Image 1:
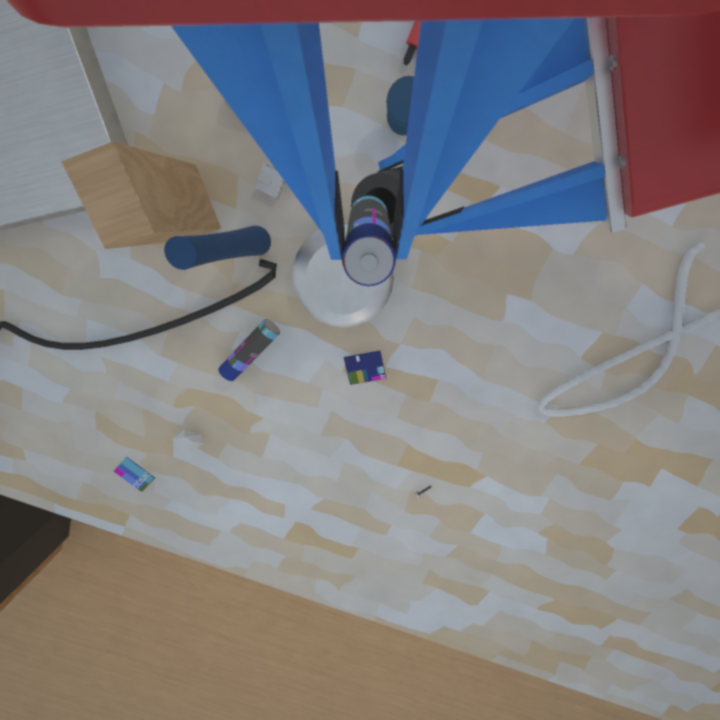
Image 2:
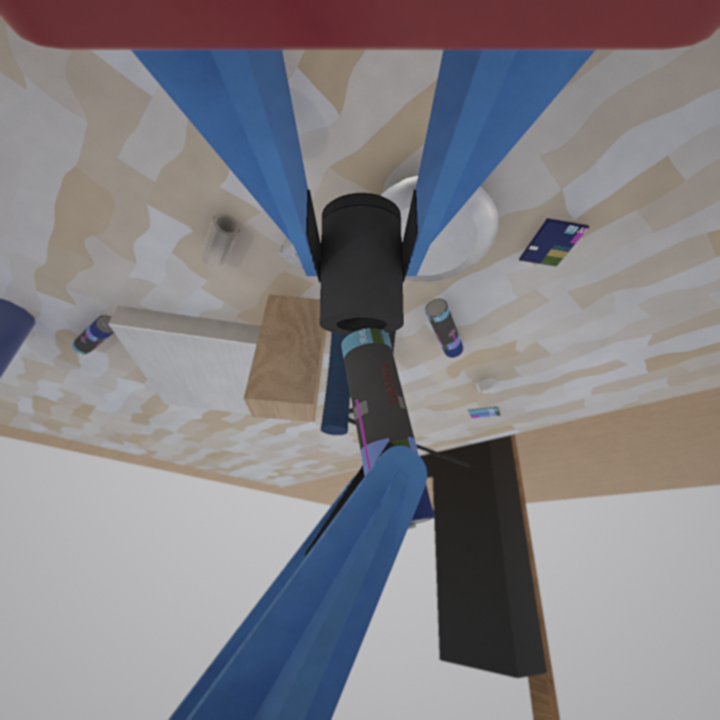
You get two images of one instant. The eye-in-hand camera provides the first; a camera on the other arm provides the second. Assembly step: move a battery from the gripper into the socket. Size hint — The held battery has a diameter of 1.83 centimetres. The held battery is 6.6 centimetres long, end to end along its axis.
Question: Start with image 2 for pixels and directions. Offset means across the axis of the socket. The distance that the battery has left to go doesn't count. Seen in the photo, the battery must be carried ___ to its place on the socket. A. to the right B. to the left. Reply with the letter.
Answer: B

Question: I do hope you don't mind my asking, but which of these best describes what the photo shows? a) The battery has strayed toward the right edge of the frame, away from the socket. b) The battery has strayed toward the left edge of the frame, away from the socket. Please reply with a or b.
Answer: a

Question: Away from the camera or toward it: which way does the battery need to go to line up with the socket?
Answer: toward

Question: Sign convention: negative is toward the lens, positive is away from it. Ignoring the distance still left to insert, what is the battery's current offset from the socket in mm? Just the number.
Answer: 5.0

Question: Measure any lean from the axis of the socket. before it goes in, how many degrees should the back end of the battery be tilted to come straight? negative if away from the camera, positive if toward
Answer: -18.0°

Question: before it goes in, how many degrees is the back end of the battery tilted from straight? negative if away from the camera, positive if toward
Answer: +18.0°

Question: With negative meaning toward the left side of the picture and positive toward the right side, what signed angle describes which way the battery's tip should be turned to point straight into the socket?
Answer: +10.1°
